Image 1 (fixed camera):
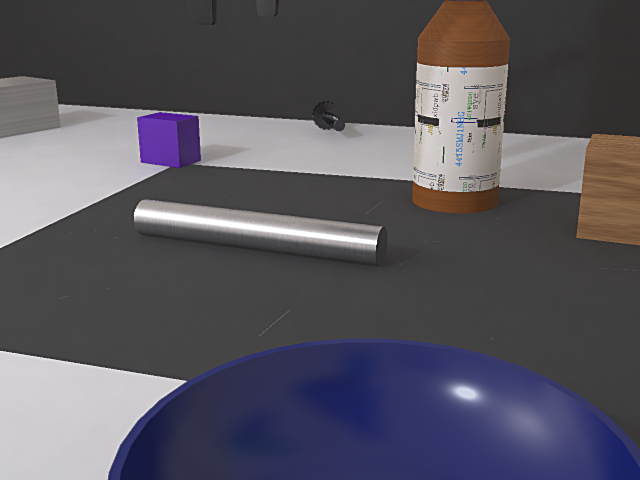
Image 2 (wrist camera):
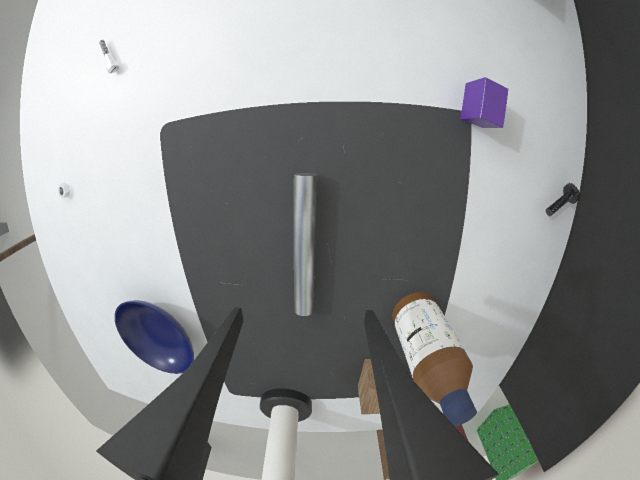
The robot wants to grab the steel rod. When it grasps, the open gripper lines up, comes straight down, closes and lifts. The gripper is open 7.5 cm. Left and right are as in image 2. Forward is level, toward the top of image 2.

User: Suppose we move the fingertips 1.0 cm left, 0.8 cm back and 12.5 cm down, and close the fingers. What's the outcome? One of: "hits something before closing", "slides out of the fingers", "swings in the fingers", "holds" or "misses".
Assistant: holds
